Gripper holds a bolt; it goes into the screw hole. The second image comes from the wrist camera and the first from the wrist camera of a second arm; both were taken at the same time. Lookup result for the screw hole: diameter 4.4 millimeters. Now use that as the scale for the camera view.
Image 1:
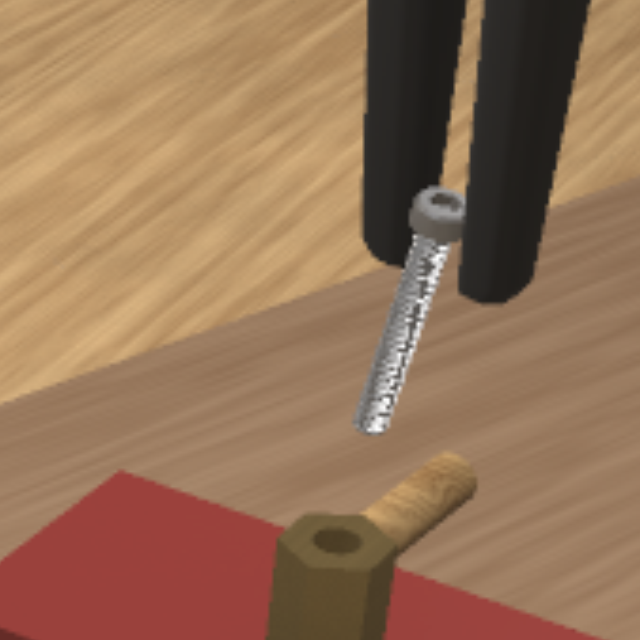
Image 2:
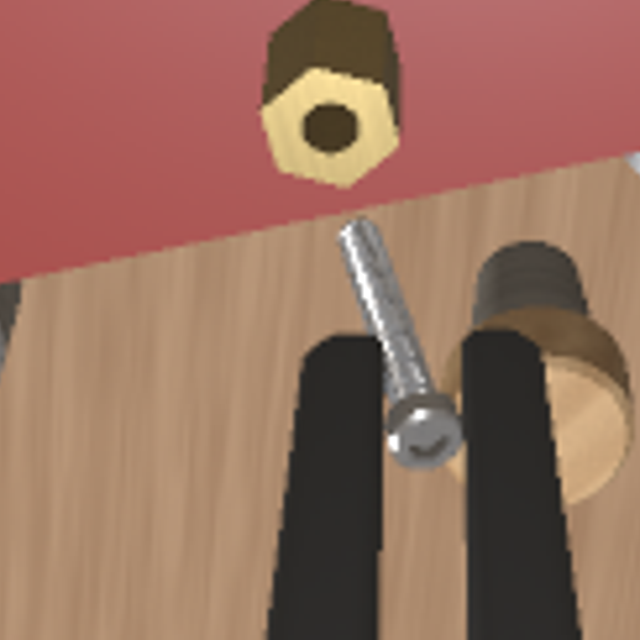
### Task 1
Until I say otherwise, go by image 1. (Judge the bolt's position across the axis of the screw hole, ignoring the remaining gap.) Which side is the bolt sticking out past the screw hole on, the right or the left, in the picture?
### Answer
right
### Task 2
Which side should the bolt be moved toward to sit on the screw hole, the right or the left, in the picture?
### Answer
left
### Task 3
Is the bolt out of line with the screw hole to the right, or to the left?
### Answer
right
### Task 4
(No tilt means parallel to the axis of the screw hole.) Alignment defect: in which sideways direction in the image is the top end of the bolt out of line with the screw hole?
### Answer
Right
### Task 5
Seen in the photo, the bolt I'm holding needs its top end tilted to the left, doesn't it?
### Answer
Yes
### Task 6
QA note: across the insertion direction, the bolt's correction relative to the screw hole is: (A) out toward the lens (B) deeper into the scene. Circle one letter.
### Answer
B
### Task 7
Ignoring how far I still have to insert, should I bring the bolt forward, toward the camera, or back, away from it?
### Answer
I should bring it back.
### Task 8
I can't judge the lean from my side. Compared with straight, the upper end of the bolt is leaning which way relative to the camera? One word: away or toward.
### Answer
toward
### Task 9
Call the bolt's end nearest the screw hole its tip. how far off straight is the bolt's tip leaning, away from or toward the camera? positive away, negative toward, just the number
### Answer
+8°
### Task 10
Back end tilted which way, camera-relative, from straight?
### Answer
Toward the camera.
